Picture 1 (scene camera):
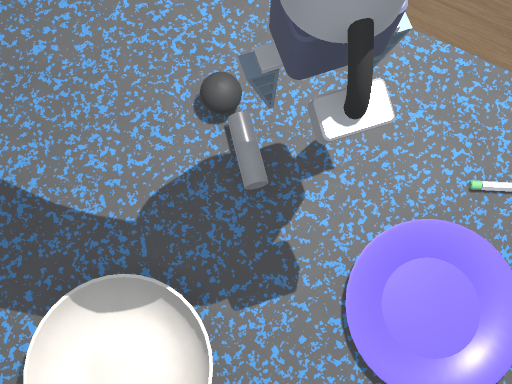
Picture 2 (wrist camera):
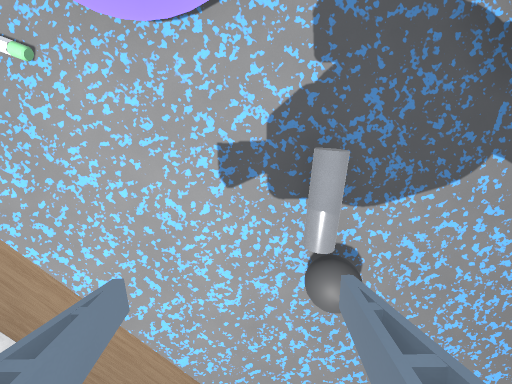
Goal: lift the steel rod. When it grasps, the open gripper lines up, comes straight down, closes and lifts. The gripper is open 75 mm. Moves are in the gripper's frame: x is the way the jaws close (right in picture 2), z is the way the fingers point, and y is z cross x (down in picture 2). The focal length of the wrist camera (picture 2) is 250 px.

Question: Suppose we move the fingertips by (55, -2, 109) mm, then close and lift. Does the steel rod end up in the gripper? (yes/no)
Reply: yes

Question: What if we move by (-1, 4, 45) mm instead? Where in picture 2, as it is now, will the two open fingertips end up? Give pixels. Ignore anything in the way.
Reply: (168, 245) and (309, 242)

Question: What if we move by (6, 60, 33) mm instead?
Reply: (185, 350) and (324, 348)
